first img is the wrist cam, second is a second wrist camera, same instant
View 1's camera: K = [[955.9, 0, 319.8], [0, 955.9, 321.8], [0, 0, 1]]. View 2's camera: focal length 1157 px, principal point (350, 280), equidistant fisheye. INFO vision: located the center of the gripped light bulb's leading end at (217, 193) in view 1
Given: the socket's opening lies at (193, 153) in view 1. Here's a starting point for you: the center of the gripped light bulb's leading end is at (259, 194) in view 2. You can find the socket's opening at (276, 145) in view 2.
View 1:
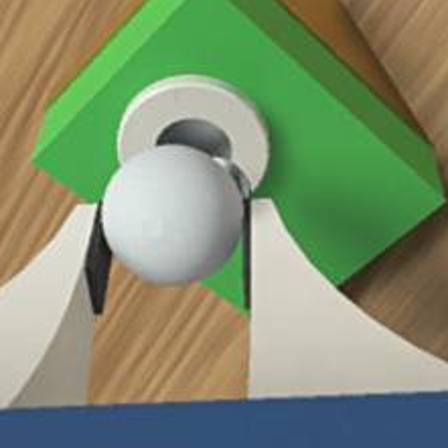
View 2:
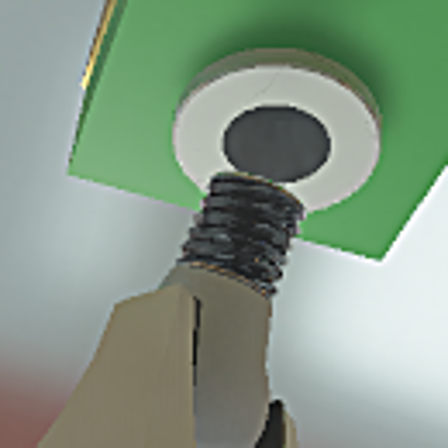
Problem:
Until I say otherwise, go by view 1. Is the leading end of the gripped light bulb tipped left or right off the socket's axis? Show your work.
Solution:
Leading end at (217, 193)
30 mm back along its center line: (161, 222)
If it were straight, that would be at (212, 314)
The difference has a component of 55.6 px left
At about 7.47 px/mm, that's 55.6 / 7.47 = 7.4 mm
Its back end leans asin(7.4 / 30) = 14° that way, so its leading end points right
So: Right
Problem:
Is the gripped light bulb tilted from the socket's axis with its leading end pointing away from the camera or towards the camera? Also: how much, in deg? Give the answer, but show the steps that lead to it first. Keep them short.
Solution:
Leading end at (217, 193)
30 mm back along its center line: (161, 222)
If it were straight, that would be at (212, 314)
The difference has a component of 71.9 px towards the camera
At about 5.83 px/mm, that's 71.9 / 5.83 = 12.3 mm
Its back end leans asin(12.3 / 30) = 24° that way, so its leading end points away from the camera
So: Away, 24°
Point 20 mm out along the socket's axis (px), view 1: (188, 220)
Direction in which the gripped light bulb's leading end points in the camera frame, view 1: [0.14, -0.25, 0.96]
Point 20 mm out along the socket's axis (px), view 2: (270, 268)
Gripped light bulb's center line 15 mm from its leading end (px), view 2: (211, 314)
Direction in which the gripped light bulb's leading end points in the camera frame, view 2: [0.32, -0.90, 0.30]
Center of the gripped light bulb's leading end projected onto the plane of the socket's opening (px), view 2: (263, 121)
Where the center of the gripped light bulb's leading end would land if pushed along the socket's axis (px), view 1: (218, 153)
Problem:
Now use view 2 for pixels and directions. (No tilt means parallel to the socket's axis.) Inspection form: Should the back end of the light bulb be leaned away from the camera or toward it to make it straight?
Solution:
The back end should be leaned 23° toward the camera.
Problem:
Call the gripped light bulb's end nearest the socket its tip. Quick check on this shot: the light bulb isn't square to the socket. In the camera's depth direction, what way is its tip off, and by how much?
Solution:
Toward the camera, 23°
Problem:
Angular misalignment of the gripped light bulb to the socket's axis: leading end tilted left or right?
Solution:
Right
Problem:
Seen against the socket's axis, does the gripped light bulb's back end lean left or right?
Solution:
Left
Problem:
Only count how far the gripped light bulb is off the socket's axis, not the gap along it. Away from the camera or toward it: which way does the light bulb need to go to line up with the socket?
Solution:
away
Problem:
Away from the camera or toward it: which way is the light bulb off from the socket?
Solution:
toward
